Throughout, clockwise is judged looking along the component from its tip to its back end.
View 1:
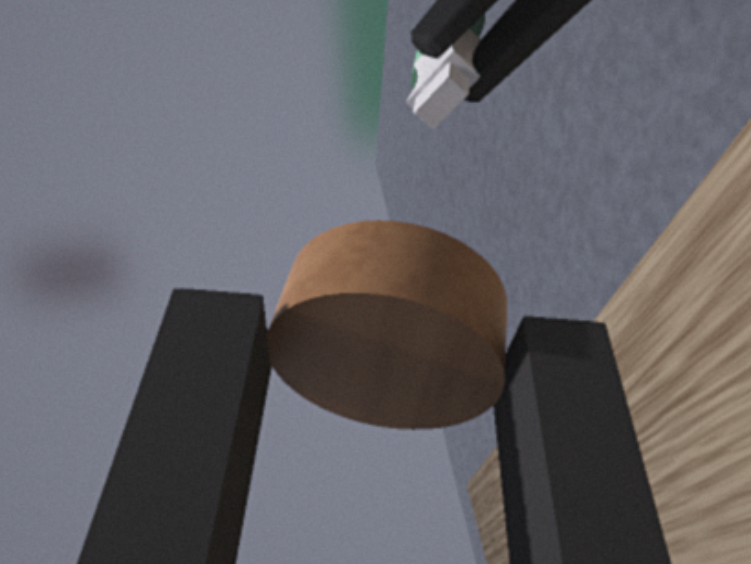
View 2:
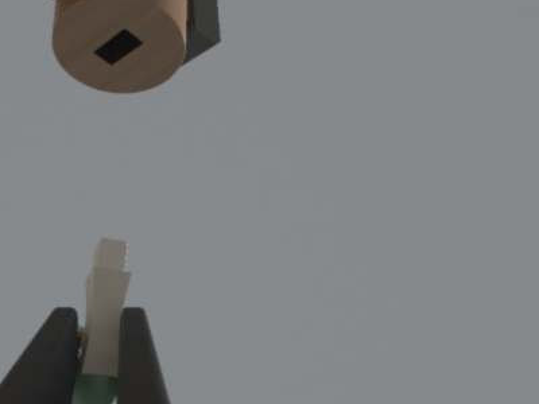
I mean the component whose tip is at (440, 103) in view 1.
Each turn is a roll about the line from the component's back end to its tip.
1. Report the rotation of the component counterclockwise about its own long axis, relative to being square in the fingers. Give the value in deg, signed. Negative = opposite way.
11
